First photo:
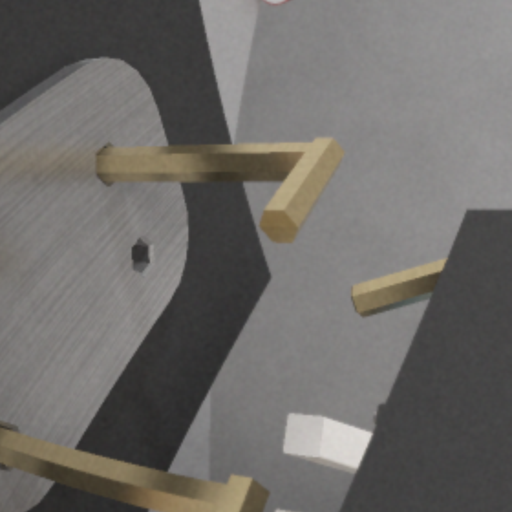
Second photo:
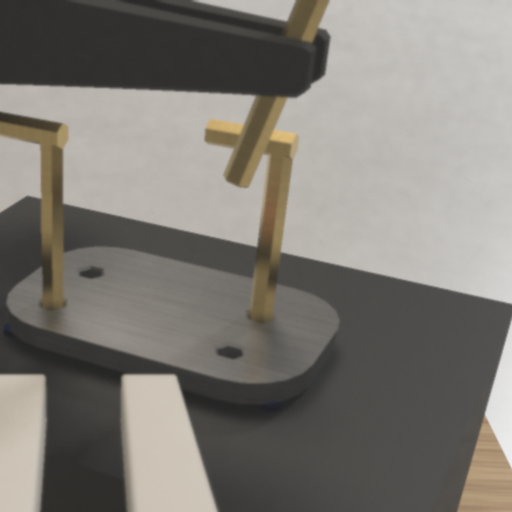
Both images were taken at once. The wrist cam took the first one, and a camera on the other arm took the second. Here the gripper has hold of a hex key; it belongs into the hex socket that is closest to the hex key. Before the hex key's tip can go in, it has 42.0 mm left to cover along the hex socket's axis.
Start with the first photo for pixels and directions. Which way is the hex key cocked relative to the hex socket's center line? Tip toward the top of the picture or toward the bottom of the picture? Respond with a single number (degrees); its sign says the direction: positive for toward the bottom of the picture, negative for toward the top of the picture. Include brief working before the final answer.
Tip at x=355, y=302
10 mm back along its center line: x=411, y=286
If it were straight, that would be at x=412, y=304
The difference has a component of 18.0 px toward the top of the picture
At about 5.98 px/mm, that's 18.0 / 5.98 = 3.0 mm
Its rear end leans asin(3.0 / 10) = 17° that way, so its tip points toward the bottom of the picture
Answer: 17

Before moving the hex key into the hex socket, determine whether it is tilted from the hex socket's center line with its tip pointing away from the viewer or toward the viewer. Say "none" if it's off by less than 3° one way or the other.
toward

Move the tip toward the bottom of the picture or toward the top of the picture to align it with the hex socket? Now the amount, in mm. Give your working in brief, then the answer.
Tip at x=355, y=302, hex socket at x=143, y=256
Gap along the axis ≈ 42.0 mm
Pushed straight in, it lands at x=156, y=288
Its miss has a component of 31.4 px toward the bottom of the picture
Scale that way ≈ 5.32 px/mm
Offset = 31.4 / 5.32 = 5.9 mm
Answer: 5.9 mm up

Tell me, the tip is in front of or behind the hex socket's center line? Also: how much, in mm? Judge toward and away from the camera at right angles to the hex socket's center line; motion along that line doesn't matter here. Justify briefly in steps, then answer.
The first photo: tip at x=355, y=302, hex socket at x=143, y=256
The second photo: tip at x=235, y=182, hex socket at x=230, y=350
Let g be the gap along the axis, d the offset away from the first photo's camera, and s the offset downward in the first photo
s ≈ 5.9 mm
In the first photo it looks 36.0 mm out along the axis: 0.79 g + 0.61 d - 0.02 s = 36.0
In the second photo it looks 32.9 mm out along the axis: 0.87 g - 0.43 d - 0.26 s = 32.9
Solving: g = 42.0 mm, d = 4.8 mm
Answer: 4.8 mm behind
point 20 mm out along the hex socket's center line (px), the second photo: x=239, y=269
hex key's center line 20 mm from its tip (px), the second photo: x=277, y=83
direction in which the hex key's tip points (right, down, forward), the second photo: [-0.32, 0.81, 0.50]
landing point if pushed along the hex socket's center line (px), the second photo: x=217, y=365

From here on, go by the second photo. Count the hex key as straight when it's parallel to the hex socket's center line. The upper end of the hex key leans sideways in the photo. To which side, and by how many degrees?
Right, 17°
